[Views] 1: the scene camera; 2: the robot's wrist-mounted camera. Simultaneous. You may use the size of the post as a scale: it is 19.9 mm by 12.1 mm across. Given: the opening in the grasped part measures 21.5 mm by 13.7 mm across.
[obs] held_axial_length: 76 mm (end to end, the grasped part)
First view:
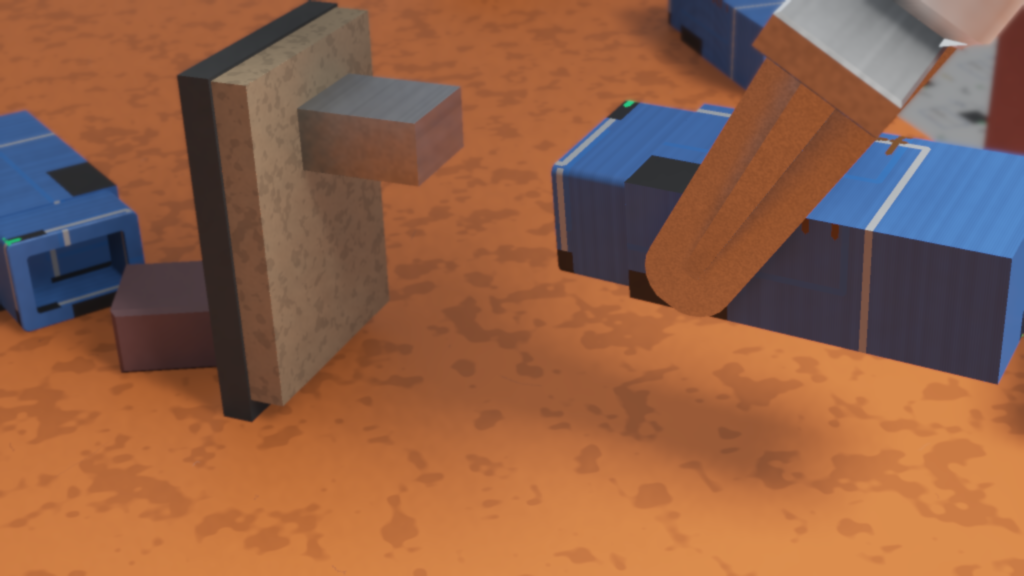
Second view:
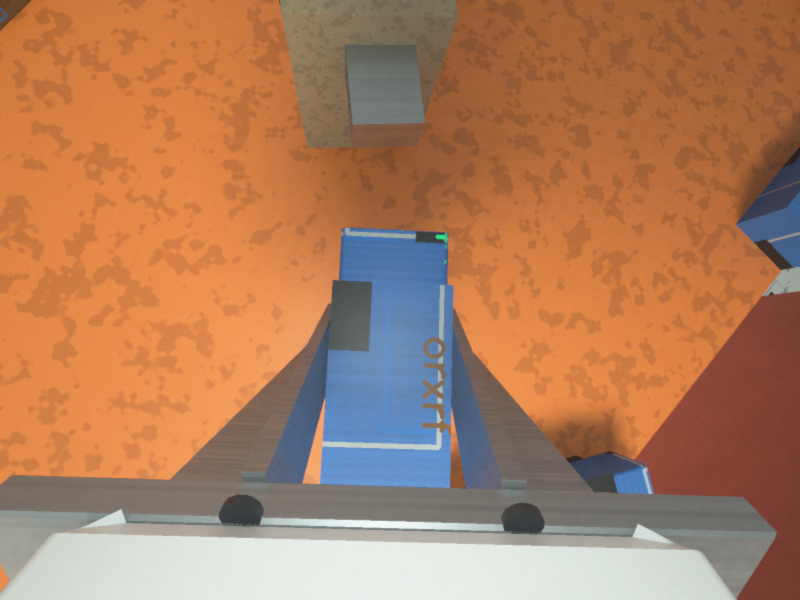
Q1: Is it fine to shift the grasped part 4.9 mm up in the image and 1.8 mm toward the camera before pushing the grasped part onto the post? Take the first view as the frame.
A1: Not yet. Swing the grasped part's back end 3.1° up in the image and 7.8° away from the camera, pivoting on its leading end. Twist it 5.5° clockwise, as seen from its back end. Then make that move, and slide it straight on.
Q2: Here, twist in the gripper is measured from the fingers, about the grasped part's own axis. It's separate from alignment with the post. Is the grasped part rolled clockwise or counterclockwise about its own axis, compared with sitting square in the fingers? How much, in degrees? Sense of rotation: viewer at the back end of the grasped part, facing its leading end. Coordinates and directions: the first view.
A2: clockwise, 0.8°
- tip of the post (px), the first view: [440, 135]
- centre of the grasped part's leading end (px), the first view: [593, 183]
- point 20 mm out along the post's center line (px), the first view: [542, 148]
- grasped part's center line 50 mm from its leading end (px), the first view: [868, 238]
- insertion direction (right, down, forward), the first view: [-0.93, -0.15, 0.35]
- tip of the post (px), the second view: [387, 135]
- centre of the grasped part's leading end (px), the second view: [394, 240]
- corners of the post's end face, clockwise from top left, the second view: [352, 124], [425, 122], [417, 145], [352, 147]
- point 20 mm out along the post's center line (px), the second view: [394, 202]
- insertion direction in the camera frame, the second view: [-0.11, -0.99, 0.12]
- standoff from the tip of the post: 29.6 mm
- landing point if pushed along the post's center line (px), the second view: [384, 145]
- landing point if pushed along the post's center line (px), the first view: [440, 162]
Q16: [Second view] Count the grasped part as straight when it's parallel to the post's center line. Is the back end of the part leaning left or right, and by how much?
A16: Left, 8.2°
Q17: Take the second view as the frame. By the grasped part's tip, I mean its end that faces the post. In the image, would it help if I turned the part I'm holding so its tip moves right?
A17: No
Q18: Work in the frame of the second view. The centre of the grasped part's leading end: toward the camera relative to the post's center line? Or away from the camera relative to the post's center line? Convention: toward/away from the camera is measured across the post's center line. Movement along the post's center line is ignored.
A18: away
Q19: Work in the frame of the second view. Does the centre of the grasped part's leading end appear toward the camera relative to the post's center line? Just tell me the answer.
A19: no
